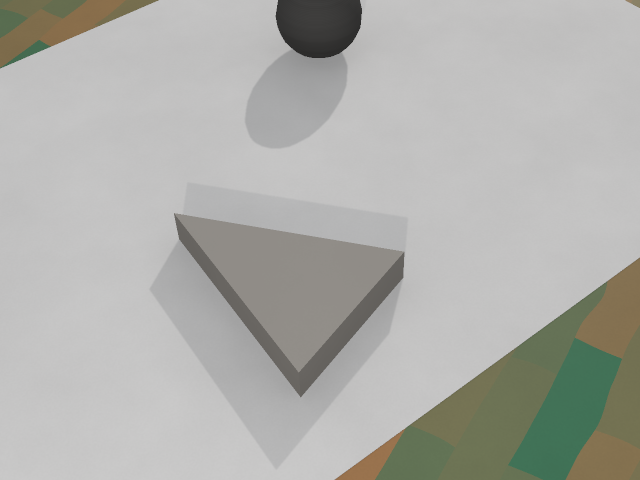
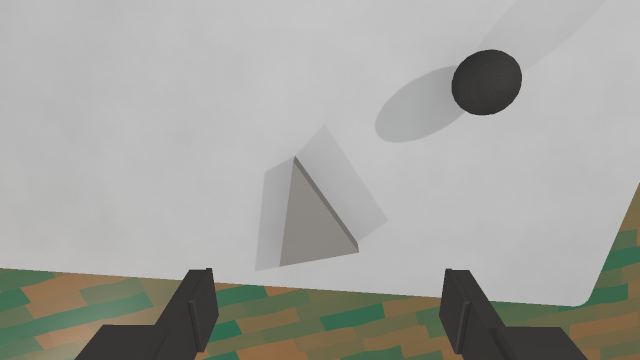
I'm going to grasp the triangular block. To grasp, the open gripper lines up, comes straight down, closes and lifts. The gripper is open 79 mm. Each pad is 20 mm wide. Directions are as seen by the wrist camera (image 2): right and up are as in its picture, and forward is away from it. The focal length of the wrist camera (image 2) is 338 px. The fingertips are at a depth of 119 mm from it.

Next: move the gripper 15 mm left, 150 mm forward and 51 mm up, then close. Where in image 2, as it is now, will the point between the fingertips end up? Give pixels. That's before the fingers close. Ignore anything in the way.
(304, 164)

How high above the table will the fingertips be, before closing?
9 mm

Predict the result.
It's held firmly, and lifts cleanly.

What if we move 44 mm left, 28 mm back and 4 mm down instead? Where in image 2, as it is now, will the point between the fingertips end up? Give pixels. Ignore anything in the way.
(163, 341)

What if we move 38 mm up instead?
(328, 183)

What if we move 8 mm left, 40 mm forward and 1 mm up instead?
(308, 261)

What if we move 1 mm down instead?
(328, 295)

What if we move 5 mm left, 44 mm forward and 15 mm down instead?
(314, 292)

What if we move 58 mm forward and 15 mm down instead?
(325, 284)

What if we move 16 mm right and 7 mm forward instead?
(371, 285)

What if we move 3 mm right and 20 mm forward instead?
(333, 276)
